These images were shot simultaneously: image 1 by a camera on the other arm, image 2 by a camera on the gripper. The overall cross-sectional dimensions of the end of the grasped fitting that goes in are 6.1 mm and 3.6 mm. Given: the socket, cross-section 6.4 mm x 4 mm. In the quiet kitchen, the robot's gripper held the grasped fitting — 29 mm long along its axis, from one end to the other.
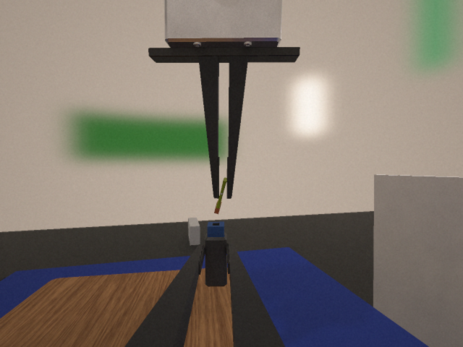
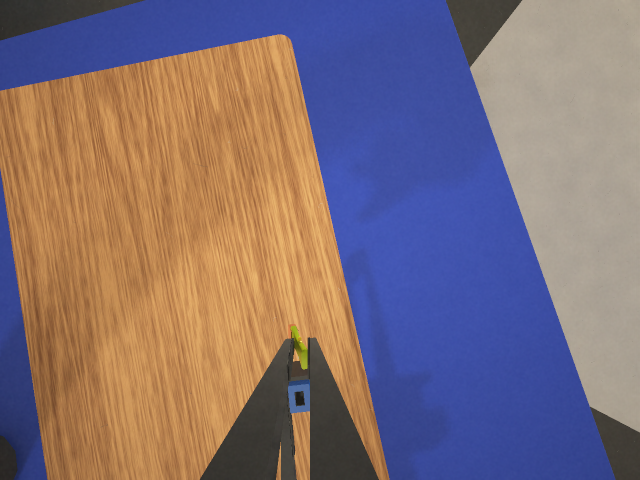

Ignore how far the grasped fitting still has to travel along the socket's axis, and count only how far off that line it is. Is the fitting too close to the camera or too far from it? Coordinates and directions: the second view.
Too close
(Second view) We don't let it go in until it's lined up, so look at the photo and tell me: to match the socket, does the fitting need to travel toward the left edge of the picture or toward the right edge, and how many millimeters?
Toward the right edge, 11.5 mm
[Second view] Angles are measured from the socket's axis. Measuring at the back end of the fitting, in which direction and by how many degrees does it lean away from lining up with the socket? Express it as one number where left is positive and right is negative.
-19°
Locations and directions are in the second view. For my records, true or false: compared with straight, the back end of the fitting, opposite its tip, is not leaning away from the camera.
False
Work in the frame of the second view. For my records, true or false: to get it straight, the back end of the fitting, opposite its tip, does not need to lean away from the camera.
True
